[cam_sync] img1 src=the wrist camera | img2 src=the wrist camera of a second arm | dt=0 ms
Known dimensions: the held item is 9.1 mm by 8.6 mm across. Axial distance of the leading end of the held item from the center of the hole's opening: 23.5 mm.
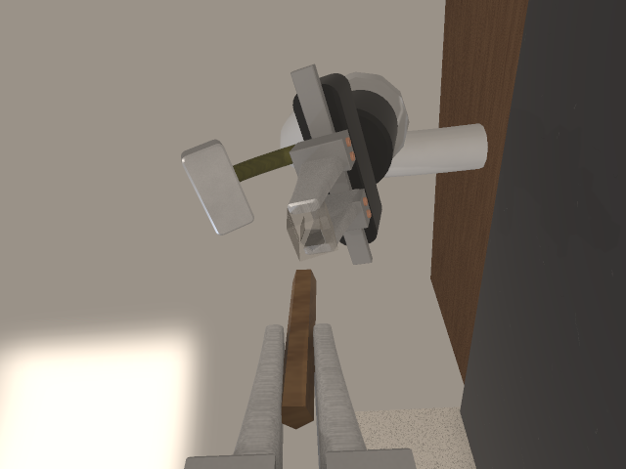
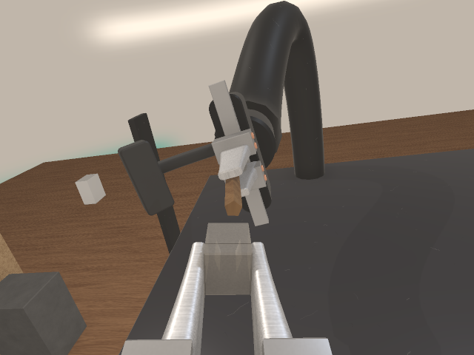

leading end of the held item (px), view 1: [304, 278]
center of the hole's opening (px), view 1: [312, 239]
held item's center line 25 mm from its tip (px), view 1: [301, 322]
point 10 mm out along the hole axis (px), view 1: [313, 250]
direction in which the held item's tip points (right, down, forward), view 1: [0.02, -0.47, 0.88]
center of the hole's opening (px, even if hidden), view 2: [228, 241]
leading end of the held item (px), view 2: [233, 209]
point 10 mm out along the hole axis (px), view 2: [228, 230]
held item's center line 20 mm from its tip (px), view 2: [232, 193]
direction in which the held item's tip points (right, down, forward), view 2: [0.03, 0.36, -0.93]
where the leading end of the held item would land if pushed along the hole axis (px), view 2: [234, 230]
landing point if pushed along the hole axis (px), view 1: [303, 248]
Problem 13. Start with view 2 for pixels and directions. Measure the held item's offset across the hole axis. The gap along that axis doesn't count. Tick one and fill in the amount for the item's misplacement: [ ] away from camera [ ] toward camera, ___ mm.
Toward camera, 5.3 mm
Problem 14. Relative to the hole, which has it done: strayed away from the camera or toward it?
toward
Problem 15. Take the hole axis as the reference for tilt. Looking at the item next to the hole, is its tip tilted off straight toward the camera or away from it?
Its tip is tilted off away from the camera.
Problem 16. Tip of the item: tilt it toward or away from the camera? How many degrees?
Toward, 4°
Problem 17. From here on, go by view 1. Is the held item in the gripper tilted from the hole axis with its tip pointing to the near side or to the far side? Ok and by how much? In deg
1° to the near side
